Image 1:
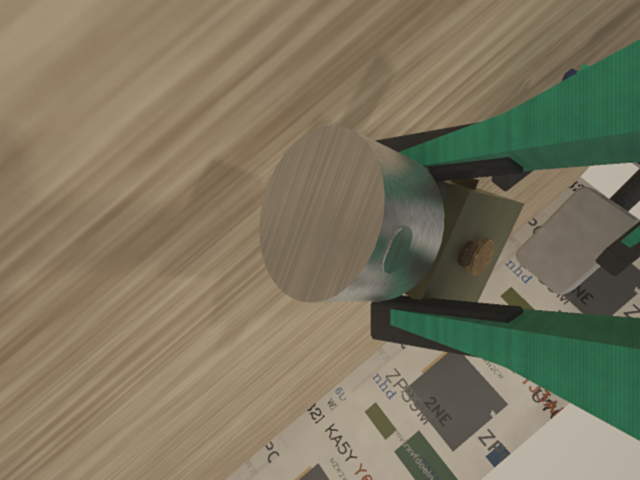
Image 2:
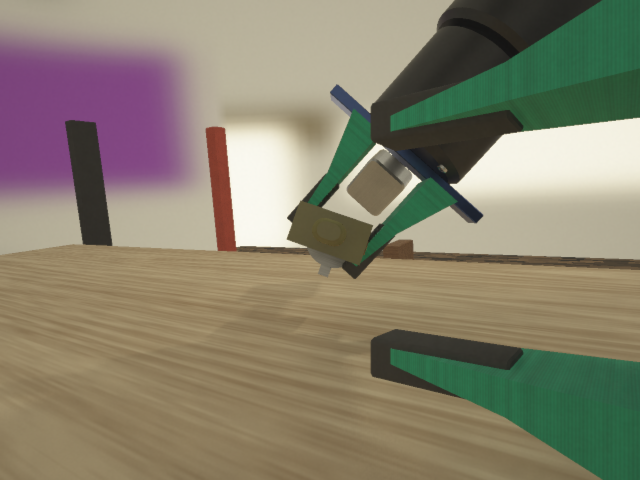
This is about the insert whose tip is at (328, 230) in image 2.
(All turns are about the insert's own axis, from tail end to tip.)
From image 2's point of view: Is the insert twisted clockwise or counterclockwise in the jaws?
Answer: Counterclockwise

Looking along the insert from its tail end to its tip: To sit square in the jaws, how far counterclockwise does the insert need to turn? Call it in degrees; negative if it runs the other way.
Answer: +23

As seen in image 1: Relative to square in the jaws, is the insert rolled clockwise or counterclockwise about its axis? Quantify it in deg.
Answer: Clockwise, 23°

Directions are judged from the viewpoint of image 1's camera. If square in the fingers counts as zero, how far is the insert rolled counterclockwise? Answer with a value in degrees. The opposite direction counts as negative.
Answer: -23
